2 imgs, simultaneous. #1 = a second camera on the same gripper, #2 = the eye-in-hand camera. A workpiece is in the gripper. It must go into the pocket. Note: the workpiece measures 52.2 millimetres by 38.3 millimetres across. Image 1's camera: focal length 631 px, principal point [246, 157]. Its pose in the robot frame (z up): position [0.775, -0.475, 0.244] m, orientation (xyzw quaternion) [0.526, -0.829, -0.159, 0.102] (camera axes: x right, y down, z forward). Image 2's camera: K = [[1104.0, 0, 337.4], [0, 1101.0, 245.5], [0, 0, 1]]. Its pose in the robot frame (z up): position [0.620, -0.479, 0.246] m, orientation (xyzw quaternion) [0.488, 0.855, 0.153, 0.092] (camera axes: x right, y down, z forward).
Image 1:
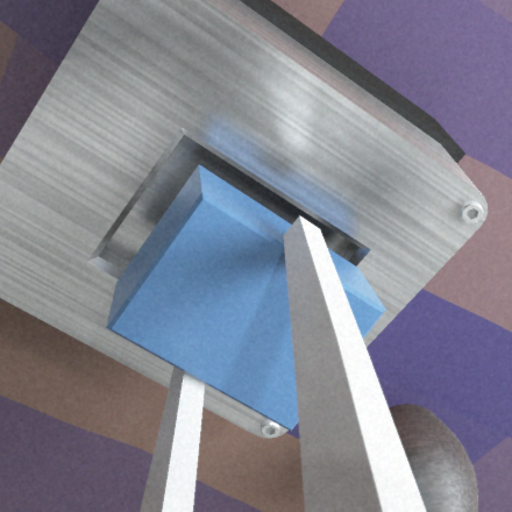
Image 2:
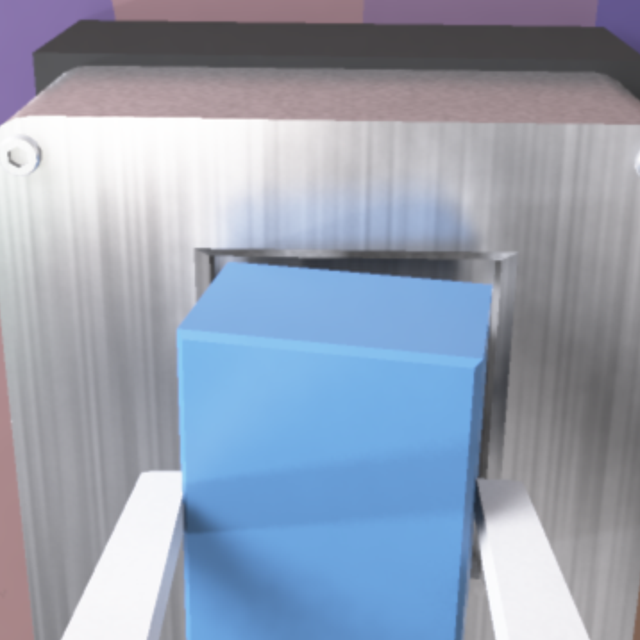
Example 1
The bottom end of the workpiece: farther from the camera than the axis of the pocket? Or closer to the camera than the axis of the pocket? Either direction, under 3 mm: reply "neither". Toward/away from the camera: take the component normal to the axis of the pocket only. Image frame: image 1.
neither
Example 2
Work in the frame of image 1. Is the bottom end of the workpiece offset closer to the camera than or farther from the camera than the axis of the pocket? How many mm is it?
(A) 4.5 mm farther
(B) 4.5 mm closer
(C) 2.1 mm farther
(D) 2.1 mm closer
C
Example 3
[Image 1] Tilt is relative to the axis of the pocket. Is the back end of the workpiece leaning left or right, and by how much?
Right, 5°
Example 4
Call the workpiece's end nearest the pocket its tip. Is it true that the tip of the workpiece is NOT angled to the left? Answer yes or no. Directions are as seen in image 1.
no
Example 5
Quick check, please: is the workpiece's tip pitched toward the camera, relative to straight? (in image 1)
No
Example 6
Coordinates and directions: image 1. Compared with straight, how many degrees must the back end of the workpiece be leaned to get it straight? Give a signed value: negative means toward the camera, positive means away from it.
+8°
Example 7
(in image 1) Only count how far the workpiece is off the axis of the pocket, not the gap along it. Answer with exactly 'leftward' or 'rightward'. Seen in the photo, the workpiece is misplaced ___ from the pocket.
rightward
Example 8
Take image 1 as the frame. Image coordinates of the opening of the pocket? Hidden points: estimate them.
[228, 255]
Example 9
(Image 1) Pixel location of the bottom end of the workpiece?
[239, 273]
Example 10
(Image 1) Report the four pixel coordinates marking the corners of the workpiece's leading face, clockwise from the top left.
[199, 168], [352, 267], [275, 368], [121, 279]
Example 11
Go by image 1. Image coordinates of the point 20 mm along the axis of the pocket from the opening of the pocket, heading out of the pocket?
[226, 297]
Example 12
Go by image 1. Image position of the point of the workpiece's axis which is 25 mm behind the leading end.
[249, 318]
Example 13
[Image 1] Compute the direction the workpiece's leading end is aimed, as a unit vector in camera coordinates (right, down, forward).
[-0.10, -0.24, 0.97]
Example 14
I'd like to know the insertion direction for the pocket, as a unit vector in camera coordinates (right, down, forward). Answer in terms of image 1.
[0.00, -0.37, 0.93]
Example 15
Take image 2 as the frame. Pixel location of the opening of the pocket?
[352, 433]
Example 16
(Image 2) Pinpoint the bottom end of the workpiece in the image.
[353, 429]
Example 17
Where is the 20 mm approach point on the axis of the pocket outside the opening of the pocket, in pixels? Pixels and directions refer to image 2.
[353, 505]
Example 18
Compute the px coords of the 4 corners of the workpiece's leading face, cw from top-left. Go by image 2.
[236, 265], [485, 287], [463, 582], [238, 553]
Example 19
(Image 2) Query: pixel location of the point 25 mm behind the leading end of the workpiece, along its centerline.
[322, 523]
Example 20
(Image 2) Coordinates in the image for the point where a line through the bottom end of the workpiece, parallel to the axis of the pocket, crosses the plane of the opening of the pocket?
[353, 412]
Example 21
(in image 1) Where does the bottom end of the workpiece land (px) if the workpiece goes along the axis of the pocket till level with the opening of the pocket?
[239, 262]
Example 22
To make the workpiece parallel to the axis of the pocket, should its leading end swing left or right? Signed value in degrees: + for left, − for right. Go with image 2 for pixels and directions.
+10
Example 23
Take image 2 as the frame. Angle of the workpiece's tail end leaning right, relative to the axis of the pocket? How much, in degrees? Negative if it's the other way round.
-10
